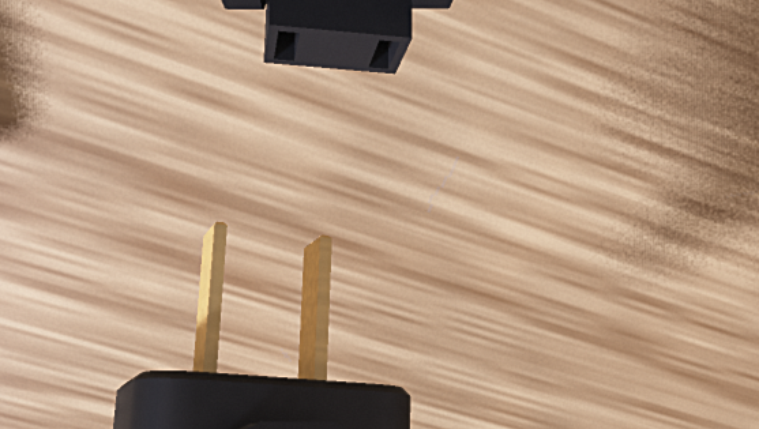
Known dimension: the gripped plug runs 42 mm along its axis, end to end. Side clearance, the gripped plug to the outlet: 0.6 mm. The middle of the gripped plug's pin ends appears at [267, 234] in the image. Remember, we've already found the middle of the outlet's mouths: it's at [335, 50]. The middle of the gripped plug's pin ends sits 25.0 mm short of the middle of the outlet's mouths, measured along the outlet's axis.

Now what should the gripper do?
Twist the gripped plug 11 degrees counterclockwise, as seen from its back end. Move the gripped plug 7.7 mm right. Then slide it straight in.
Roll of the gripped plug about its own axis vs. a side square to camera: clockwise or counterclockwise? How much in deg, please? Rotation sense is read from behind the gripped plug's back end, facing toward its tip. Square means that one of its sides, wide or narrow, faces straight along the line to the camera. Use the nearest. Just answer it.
14 degrees clockwise
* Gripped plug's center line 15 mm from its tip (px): [260, 359]
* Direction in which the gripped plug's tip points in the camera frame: [0.04, -0.96, 0.26]
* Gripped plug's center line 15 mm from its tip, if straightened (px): [262, 359]
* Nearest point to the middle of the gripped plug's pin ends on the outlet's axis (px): [331, 237]
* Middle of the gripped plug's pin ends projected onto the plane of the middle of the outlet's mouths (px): [275, 46]
